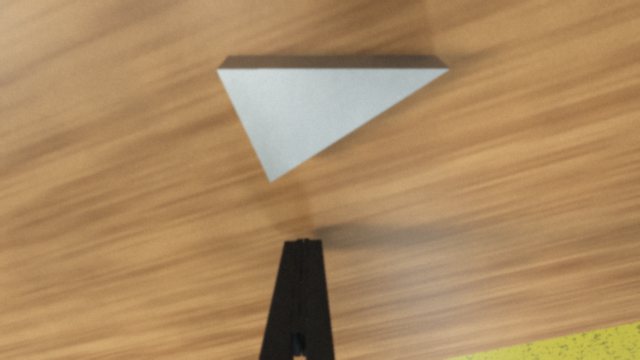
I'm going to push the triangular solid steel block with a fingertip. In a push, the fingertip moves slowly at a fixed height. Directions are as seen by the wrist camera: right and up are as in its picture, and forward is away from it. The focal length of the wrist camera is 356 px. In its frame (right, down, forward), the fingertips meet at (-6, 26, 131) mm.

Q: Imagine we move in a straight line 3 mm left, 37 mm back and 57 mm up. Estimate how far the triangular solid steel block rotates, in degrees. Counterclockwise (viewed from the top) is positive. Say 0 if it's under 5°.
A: -37

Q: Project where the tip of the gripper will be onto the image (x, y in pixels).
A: (288, 59)

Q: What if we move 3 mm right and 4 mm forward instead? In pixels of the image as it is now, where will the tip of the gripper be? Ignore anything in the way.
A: (313, 247)
